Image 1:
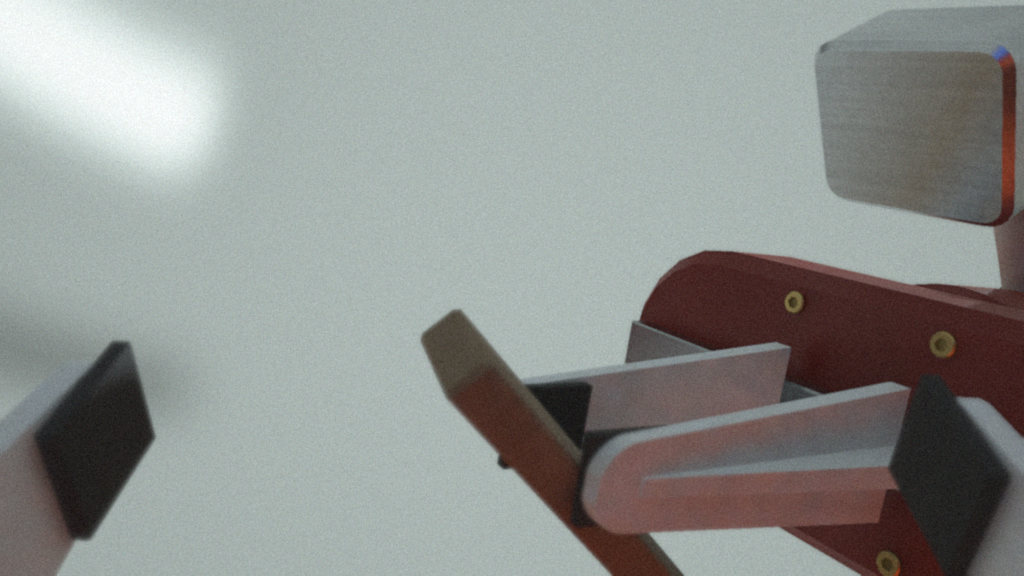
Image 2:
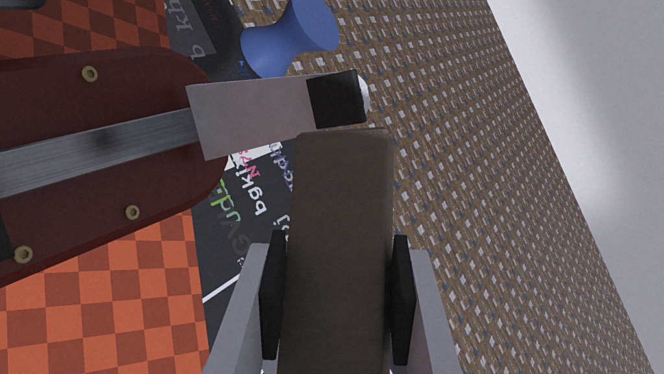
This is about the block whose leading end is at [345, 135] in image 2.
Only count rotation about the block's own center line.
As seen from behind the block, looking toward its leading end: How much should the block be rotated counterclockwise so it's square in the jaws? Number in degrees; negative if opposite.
-16

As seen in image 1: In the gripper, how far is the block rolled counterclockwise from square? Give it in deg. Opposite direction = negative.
-16

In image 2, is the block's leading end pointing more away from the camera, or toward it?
Away

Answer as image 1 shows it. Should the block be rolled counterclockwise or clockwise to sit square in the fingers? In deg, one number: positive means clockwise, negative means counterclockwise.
-16

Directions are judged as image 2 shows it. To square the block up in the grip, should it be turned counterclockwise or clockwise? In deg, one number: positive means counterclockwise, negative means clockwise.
-16
